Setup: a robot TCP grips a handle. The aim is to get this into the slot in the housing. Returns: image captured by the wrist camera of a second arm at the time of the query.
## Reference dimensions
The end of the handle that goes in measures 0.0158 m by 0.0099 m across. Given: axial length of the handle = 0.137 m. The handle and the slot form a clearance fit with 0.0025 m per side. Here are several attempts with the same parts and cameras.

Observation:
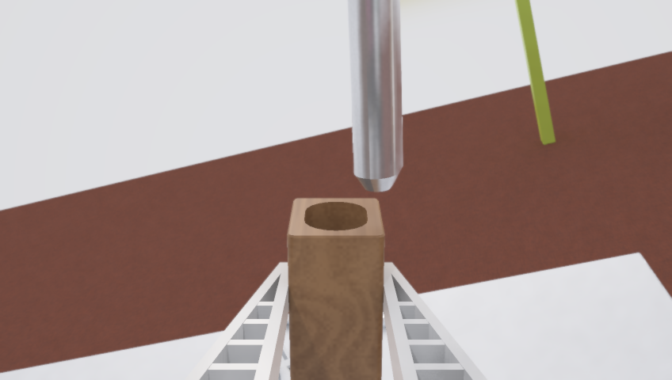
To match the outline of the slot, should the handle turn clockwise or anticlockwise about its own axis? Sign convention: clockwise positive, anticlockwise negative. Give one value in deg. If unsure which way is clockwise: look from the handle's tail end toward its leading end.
-18
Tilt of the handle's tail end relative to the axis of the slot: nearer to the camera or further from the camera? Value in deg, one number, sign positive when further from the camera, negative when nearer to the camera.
-1
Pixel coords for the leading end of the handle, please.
[379, 185]
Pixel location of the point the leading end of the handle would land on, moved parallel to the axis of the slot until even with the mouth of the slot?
[378, 215]
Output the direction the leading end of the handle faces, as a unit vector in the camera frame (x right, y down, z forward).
[0.05, 0.95, 0.31]

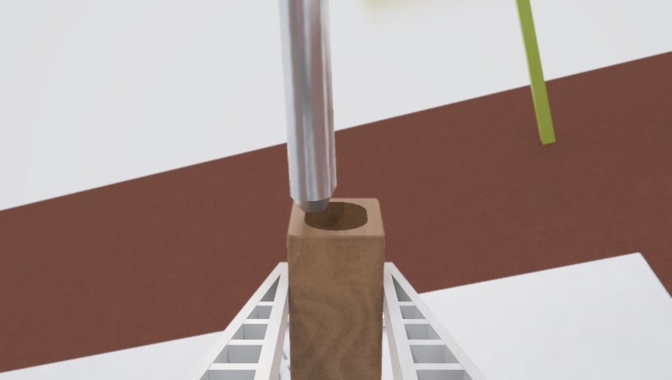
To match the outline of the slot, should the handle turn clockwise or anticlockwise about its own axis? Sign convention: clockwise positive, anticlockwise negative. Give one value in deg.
-9
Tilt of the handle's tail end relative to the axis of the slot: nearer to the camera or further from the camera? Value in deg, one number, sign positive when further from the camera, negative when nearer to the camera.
-2
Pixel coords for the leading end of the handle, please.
[314, 205]
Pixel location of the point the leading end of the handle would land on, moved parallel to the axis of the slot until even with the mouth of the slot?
[314, 212]
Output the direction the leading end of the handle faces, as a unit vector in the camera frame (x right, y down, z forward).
[0.04, 0.94, 0.33]

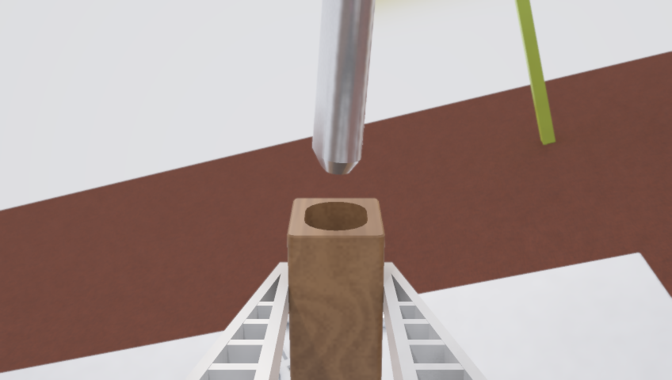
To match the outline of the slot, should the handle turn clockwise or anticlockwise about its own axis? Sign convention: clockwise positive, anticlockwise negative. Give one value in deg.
+20
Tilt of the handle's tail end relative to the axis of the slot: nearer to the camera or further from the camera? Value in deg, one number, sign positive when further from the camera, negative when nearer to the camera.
-4
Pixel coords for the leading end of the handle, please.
[335, 167]
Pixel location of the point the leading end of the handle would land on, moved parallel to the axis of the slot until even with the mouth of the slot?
[335, 204]
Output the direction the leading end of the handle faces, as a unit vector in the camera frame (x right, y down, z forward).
[-0.08, 0.93, 0.36]

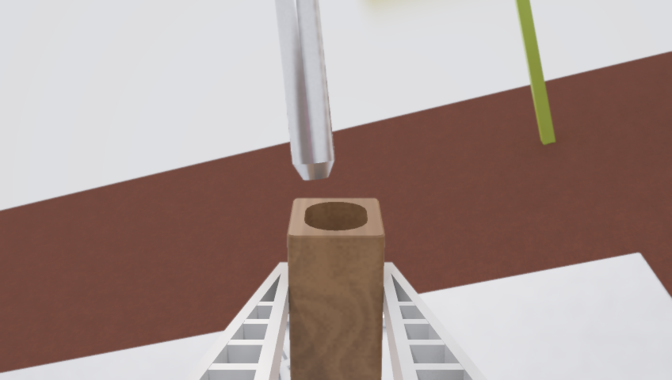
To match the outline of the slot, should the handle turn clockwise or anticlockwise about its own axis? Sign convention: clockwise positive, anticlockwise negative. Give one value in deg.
+1
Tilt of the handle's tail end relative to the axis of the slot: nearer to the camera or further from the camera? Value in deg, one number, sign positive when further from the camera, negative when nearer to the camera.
+10
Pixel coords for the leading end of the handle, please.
[315, 177]
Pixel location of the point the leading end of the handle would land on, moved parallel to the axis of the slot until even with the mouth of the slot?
[316, 213]
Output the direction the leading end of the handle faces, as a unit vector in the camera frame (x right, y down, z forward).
[0.10, 0.99, 0.13]

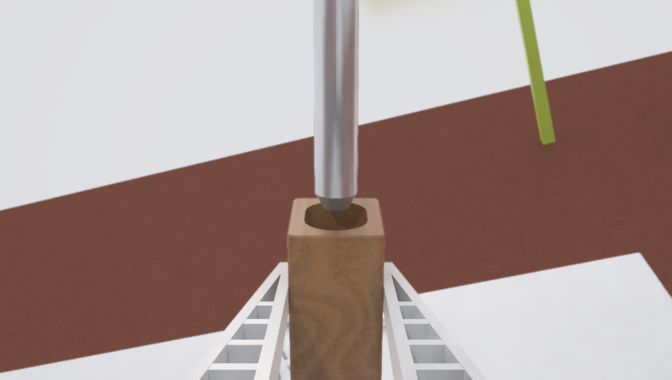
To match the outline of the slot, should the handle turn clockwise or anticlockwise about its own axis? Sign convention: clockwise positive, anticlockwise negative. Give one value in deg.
0
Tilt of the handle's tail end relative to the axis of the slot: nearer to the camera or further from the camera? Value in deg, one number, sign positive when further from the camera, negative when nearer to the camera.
0
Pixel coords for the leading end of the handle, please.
[336, 204]
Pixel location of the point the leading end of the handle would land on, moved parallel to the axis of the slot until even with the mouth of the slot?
[336, 215]
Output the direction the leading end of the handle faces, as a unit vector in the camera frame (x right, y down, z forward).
[0.00, 0.96, 0.29]

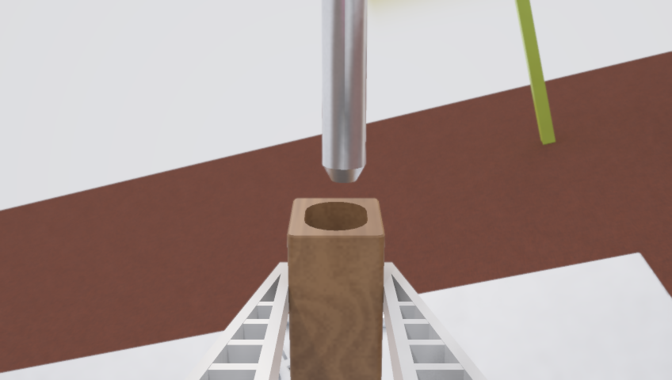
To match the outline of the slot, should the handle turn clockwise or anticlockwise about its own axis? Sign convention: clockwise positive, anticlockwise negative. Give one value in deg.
0
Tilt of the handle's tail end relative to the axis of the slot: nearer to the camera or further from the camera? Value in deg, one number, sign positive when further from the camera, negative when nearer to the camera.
0
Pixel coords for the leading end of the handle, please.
[343, 177]
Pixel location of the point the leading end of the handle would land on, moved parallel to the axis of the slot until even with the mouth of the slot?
[343, 215]
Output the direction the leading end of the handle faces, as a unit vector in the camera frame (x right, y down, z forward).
[0.00, 0.96, 0.29]

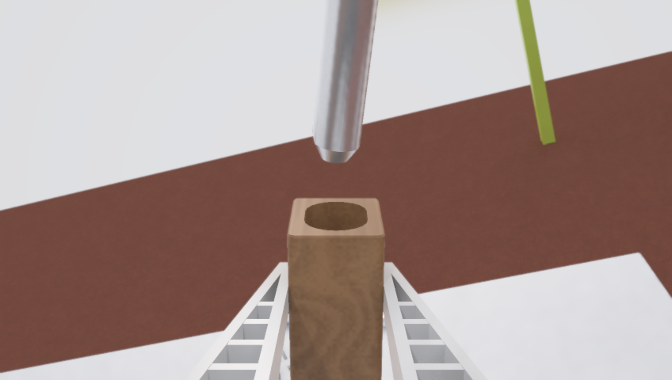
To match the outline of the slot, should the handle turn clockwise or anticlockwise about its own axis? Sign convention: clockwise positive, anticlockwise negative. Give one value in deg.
+6
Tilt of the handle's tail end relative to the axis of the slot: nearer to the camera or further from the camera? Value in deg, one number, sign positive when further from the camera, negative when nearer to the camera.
-9
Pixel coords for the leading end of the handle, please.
[333, 154]
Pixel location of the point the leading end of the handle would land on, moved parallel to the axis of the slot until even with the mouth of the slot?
[333, 226]
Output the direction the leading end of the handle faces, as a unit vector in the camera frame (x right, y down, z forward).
[-0.10, 0.90, 0.43]

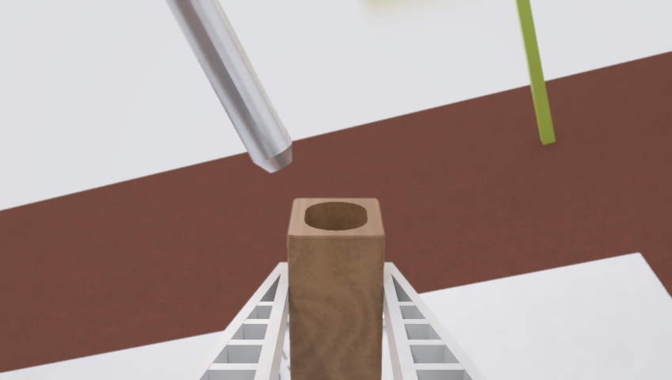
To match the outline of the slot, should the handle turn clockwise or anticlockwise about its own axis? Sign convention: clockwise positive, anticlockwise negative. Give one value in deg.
+8
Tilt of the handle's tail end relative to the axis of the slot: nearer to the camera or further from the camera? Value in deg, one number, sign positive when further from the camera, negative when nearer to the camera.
-1
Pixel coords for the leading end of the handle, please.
[280, 163]
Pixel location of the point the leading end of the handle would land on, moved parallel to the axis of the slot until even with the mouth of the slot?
[281, 216]
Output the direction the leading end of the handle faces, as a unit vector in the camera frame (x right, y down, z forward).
[0.44, 0.85, 0.30]
